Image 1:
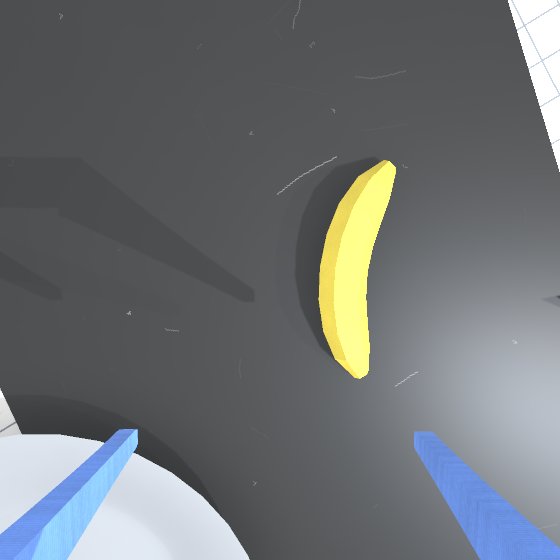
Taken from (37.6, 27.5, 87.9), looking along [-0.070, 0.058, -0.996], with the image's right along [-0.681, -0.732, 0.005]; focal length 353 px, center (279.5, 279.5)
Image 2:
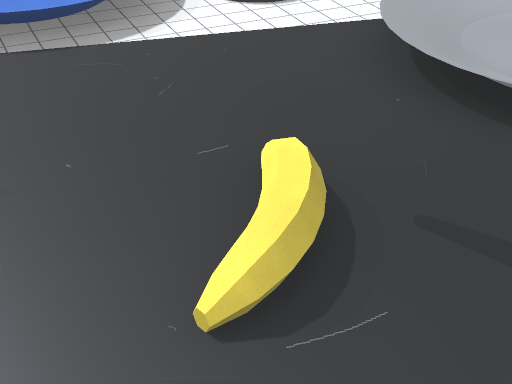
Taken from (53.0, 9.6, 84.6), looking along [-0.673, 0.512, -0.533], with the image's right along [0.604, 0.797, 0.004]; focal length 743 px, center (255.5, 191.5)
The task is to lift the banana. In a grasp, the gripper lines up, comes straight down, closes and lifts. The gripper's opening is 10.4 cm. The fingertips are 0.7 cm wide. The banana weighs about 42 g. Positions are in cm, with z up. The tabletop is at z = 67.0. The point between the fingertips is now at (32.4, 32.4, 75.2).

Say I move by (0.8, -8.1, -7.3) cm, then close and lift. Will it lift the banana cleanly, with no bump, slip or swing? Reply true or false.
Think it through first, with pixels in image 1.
Open fingertips: (280, 264) and (463, 266)
Their height above the table: 0.9 cm
Way in: clear.
The fingers overlap it by 1.4 cm from their tips.
Width at the pads: 2.7 cm
Once gripped, the pads press on it about 5° from head-on.
Weight: about 42 g
Center of mass: (351, 270), 0.5 cm horizontally from the middle of where it's gripped
The pads can hold that.
Answer: true
